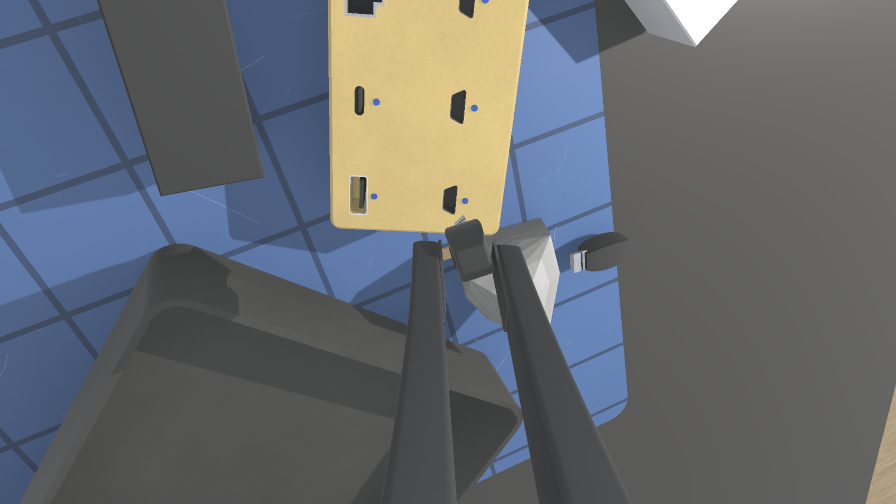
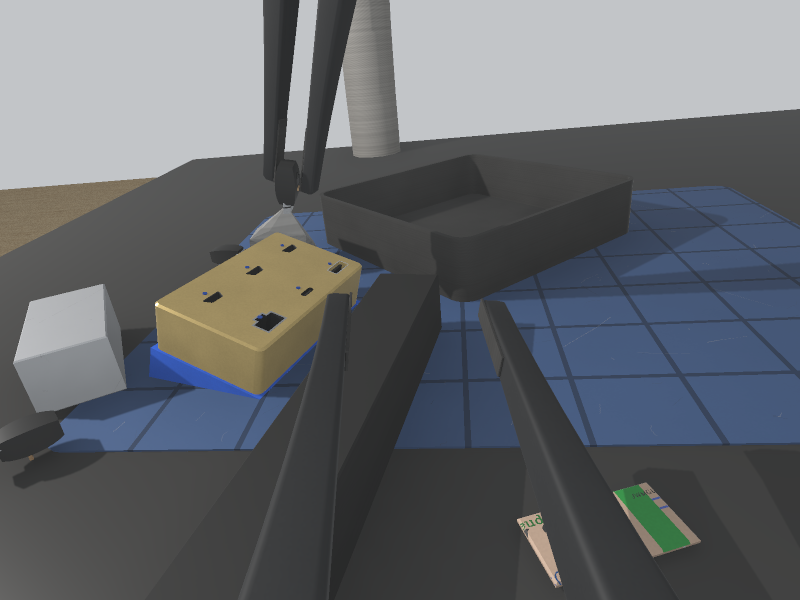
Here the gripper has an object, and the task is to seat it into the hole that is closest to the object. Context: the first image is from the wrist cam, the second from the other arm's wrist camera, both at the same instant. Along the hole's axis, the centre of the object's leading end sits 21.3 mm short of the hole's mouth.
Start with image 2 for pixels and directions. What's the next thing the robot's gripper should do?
Swing the object's rear end 6° to the right and 7° further from the camera, pivoting on its tip. Twist it 21° clockwise, as seen from its rear end. Move the object 2 mm to the right and 1 mm nearer to the camera. Then push it straight in.
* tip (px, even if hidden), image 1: [462, 231]
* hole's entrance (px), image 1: [449, 200]
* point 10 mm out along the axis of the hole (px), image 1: [451, 213]
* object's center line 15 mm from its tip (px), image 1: [469, 248]
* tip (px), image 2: [288, 210]
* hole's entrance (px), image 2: [290, 248]
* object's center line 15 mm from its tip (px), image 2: [287, 183]
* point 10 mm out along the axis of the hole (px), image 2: [291, 231]
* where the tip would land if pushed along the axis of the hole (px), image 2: [286, 247]
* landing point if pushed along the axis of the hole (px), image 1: [458, 200]
